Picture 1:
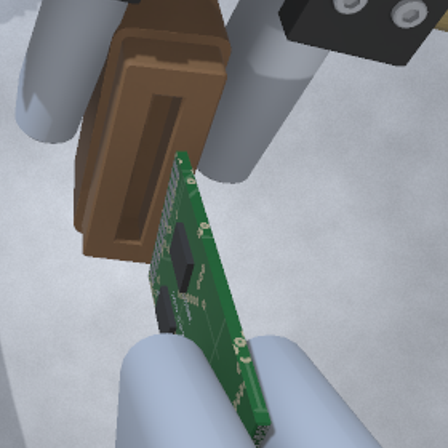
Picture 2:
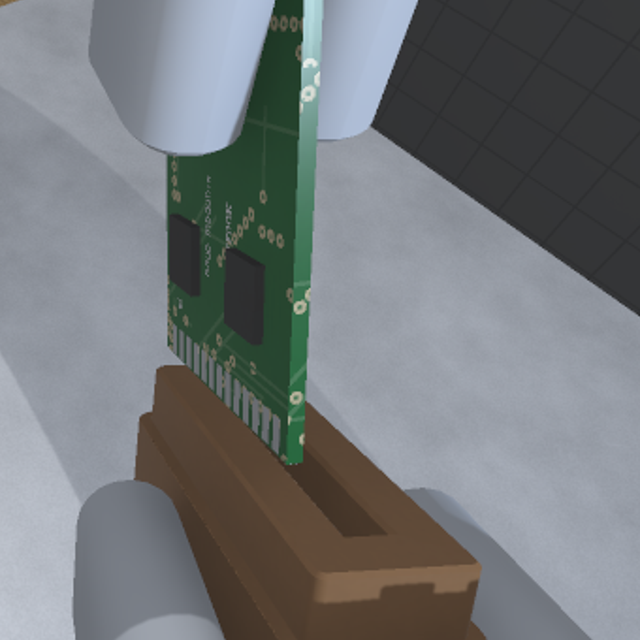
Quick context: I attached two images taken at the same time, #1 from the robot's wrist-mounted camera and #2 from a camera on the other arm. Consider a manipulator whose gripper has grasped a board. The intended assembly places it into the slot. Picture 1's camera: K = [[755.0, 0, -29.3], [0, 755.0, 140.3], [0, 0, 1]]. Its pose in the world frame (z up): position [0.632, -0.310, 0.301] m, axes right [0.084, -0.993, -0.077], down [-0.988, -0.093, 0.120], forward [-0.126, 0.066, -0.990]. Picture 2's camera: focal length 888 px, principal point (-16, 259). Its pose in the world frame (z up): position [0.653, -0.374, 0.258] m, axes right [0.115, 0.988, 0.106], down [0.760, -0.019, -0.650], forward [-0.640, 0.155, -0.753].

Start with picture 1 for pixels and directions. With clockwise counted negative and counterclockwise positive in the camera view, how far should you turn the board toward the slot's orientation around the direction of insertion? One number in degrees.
-4°
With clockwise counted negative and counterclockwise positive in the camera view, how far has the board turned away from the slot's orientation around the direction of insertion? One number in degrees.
+4°
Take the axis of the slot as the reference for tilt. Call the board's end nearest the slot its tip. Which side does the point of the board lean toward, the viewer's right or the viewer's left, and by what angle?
The viewer's left, 5°
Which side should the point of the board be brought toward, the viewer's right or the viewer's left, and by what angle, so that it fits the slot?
The viewer's right, 5°
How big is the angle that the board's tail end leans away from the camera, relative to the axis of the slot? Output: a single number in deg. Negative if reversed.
1
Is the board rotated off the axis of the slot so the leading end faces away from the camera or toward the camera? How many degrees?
Toward, 1 degree
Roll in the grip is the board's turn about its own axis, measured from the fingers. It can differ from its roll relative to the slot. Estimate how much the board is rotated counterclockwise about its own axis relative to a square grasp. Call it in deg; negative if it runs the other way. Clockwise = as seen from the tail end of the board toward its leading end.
1
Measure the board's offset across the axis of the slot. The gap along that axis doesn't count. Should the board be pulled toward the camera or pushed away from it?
pulled
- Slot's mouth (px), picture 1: (146, 176)
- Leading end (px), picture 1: (165, 217)
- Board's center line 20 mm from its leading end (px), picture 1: (191, 320)
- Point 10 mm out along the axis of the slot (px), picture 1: (151, 221)
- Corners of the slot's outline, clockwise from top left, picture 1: (155, 96), (182, 99), (140, 243), (116, 240)
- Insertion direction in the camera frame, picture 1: [0.11, -0.64, 0.76]
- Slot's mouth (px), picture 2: (286, 444)
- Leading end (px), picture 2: (225, 398)
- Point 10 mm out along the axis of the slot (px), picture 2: (299, 352)
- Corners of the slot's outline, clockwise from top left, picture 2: (211, 381), (244, 380), (390, 531), (346, 534)
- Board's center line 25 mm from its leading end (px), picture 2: (229, 166)
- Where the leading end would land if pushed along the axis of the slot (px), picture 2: (223, 417)
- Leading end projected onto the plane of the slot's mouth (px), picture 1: (164, 207)
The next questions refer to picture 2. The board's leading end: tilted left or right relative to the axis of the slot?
Right
